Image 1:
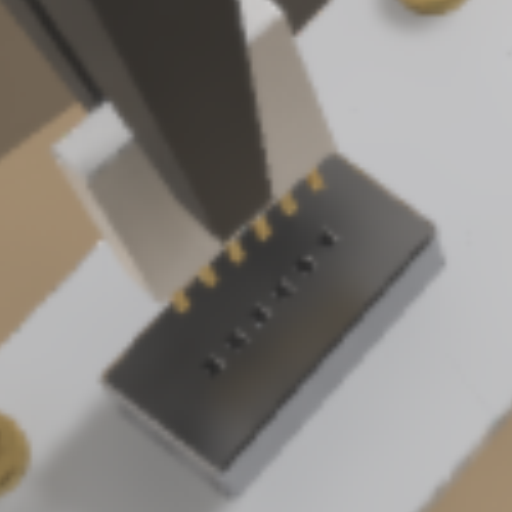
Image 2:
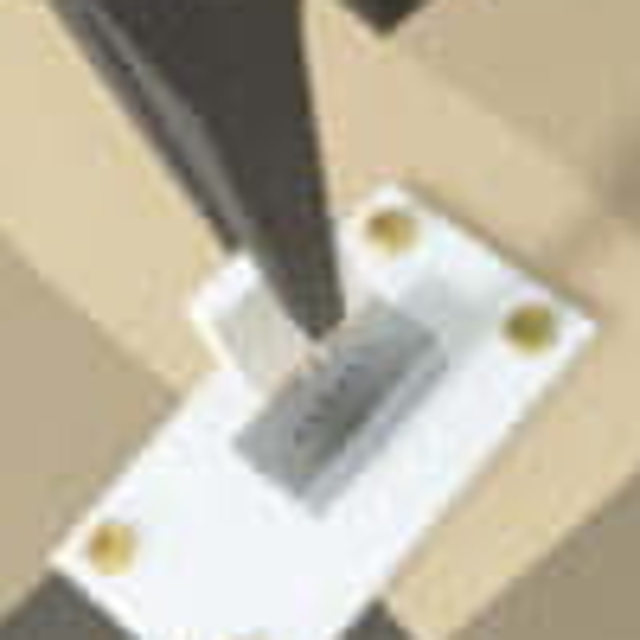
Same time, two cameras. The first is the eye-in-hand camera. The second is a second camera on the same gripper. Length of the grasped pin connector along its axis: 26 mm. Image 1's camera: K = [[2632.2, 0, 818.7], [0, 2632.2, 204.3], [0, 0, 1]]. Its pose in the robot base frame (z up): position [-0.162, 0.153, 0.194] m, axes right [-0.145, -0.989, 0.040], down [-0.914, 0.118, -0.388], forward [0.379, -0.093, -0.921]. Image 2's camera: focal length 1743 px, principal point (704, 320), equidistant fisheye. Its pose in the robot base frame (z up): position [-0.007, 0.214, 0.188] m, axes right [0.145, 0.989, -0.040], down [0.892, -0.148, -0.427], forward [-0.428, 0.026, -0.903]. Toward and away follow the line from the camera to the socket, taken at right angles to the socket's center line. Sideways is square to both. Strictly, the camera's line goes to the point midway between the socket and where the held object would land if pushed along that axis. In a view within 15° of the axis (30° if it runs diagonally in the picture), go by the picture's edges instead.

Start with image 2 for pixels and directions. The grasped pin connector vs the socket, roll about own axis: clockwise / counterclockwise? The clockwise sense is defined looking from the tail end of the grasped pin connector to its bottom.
clockwise

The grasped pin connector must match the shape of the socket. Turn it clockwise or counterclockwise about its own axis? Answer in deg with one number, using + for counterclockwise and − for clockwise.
6
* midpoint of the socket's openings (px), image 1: (270, 302)
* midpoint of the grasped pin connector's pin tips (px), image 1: (250, 245)
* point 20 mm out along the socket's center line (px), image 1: (225, 197)
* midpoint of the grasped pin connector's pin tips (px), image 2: (314, 364)
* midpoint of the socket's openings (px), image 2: (334, 391)
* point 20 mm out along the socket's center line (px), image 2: (290, 316)
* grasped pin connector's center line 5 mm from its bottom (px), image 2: (304, 345)
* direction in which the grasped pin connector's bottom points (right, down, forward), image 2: [0.00, 0.41, 0.91]
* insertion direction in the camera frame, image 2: [0.04, 0.43, 0.90]
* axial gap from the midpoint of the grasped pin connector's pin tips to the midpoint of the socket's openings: 9.5 mm
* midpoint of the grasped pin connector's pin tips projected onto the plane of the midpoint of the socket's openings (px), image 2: (334, 397)
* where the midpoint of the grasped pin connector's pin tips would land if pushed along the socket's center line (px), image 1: (270, 293)

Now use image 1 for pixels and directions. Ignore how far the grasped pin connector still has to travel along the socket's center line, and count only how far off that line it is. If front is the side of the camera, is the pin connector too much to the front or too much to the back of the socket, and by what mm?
Too much to the back, 0.7 mm.

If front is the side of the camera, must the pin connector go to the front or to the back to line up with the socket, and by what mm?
To the front, 0.7 mm.
